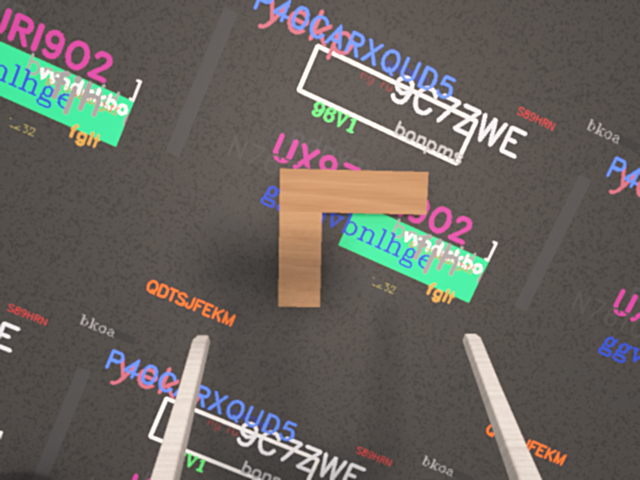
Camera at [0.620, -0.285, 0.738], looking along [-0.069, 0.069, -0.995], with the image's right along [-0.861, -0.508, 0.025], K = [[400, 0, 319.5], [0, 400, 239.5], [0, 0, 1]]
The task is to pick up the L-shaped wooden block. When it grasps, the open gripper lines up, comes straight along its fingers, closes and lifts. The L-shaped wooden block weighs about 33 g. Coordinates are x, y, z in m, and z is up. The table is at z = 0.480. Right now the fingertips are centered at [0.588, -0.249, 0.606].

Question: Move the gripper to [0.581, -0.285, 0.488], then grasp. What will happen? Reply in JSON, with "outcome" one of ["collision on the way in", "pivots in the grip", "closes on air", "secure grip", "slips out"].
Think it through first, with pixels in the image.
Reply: Open fingertips: [293, 233] and [431, 233]
Their height above the table: 0.008 m
Way in: a finger hits the L-shaped wooden block at [292, 243].
Answer: {"outcome": "collision on the way in"}

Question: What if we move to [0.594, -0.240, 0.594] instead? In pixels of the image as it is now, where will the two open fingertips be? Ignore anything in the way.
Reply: [192, 342] and [426, 340]

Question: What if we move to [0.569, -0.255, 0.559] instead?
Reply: [278, 315] and [466, 314]

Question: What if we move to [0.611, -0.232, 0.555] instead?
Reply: [175, 308] and [362, 307]

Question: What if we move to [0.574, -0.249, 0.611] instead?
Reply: [244, 366] and [506, 364]

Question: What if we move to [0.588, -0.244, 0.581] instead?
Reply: [218, 328] and [434, 327]

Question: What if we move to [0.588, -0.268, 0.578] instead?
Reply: [248, 277] and [461, 276]

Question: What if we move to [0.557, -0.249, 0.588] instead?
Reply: [291, 362] and [512, 360]
